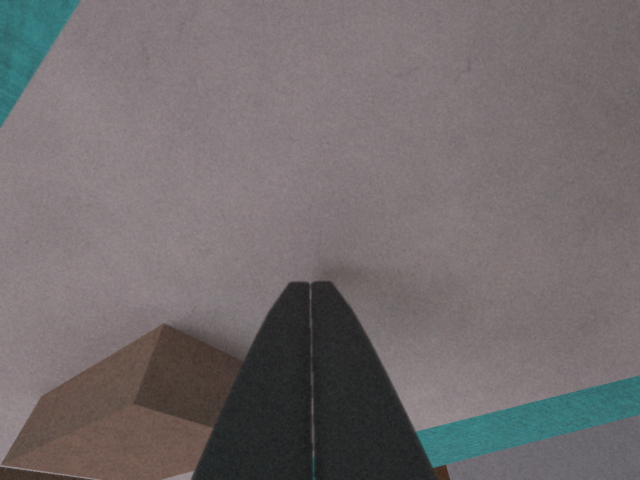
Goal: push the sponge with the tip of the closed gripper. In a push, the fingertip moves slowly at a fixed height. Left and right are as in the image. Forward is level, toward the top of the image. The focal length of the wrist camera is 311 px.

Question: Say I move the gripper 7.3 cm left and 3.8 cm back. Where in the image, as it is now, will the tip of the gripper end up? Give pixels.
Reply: [118, 364]

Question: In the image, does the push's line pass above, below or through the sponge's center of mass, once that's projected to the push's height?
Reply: Above it

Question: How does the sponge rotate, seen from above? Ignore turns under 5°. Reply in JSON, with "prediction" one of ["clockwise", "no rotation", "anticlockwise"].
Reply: {"prediction": "anticlockwise"}
